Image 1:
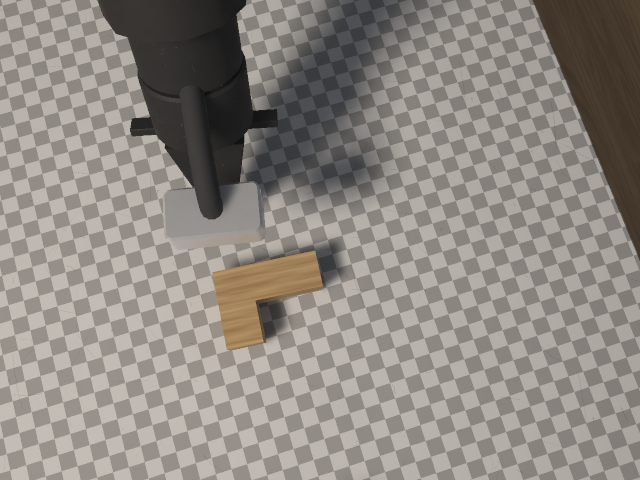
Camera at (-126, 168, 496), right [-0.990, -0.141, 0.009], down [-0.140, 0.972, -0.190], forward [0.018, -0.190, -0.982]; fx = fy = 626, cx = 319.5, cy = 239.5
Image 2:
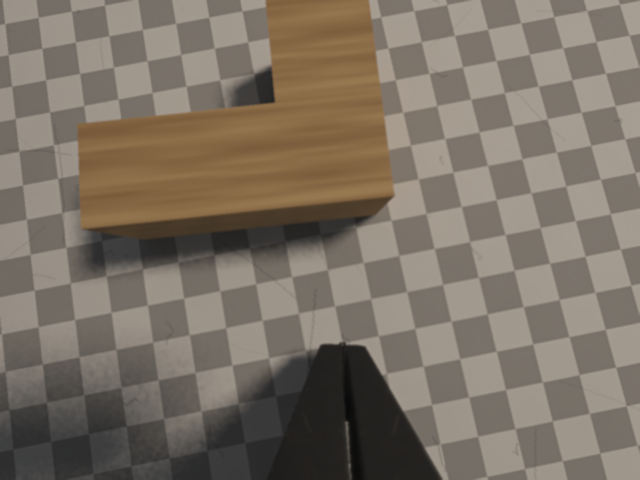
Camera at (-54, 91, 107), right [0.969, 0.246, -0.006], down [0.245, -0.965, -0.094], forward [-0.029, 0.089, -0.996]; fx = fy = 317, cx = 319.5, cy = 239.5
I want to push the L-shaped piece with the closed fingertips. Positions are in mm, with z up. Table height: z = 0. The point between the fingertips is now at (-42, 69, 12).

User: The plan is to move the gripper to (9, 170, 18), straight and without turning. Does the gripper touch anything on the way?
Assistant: No.

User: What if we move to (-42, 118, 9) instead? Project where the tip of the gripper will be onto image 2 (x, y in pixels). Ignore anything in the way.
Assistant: (378, 193)

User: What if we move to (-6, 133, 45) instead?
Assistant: (603, 124)

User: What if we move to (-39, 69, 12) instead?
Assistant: (351, 358)
